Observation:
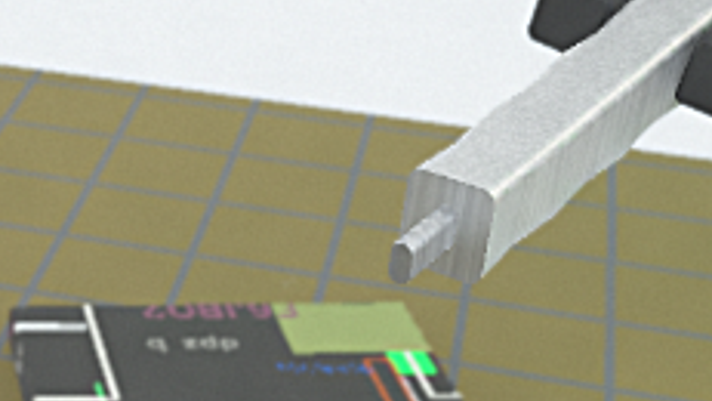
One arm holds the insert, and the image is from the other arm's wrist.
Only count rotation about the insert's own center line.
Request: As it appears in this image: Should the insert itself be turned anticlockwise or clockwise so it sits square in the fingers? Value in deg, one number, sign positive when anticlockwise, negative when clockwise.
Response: -8.3
